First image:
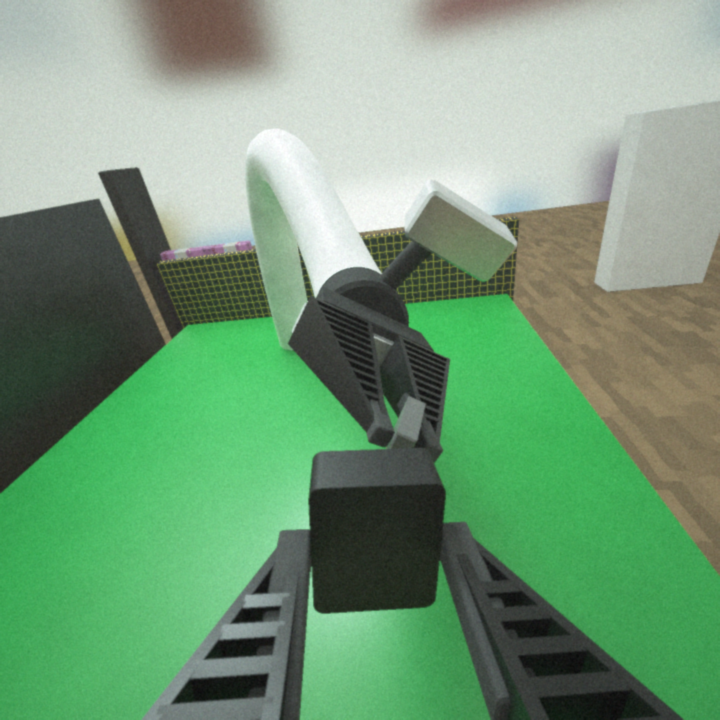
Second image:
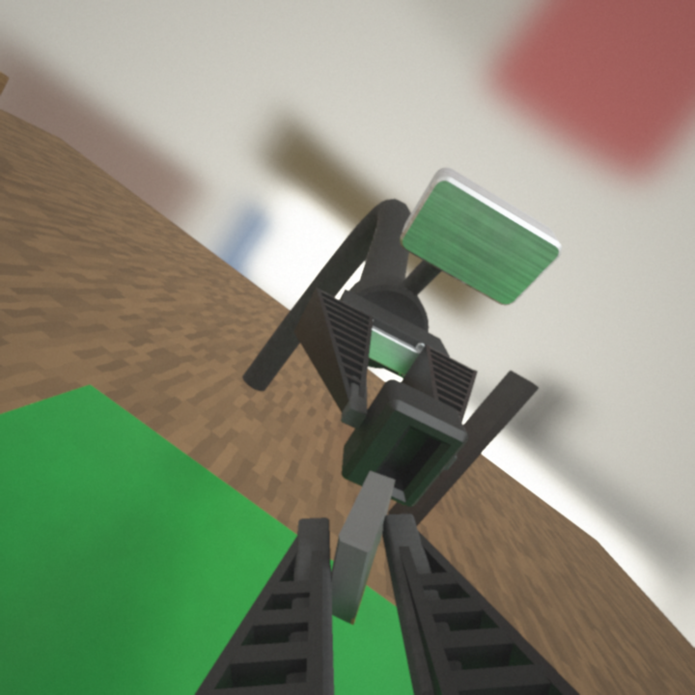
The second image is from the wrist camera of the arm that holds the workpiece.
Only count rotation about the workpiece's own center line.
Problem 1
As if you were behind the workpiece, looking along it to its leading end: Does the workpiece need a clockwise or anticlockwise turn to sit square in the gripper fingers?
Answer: Anticlockwise
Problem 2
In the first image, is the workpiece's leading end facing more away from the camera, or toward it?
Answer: Toward
